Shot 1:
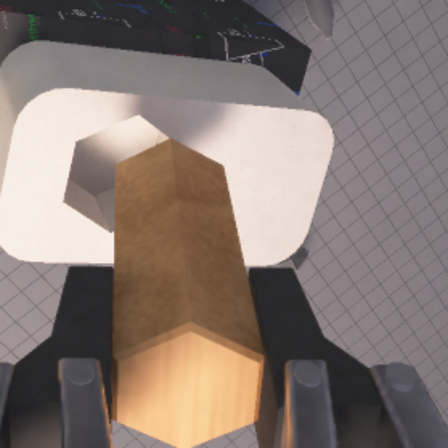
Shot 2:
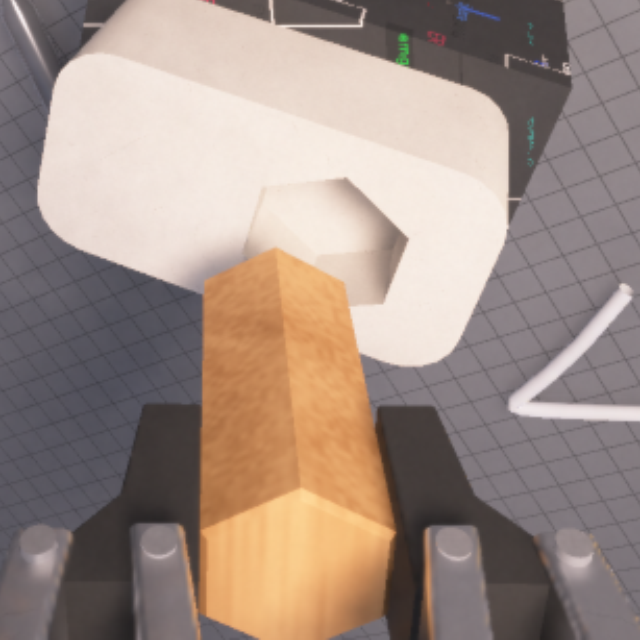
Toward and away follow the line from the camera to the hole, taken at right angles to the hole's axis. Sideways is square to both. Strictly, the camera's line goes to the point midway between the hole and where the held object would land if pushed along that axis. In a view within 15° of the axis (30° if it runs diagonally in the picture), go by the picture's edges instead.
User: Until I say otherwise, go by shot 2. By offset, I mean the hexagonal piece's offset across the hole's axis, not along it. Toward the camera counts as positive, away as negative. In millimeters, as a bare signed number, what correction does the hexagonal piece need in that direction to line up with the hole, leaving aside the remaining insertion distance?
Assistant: 6.0

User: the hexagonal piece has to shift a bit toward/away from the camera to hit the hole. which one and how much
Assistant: toward, 6.0 mm

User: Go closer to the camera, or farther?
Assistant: Closer.

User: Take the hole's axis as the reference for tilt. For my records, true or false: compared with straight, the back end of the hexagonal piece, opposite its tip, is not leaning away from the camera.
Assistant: True

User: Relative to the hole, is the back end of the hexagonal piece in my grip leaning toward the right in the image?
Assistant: Yes

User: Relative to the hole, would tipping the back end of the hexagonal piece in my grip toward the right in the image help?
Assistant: No

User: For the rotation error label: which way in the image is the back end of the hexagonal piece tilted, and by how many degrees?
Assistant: Right, 14.4°

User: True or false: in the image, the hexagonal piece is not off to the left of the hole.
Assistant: False

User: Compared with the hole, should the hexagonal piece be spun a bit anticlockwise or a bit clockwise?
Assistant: clockwise
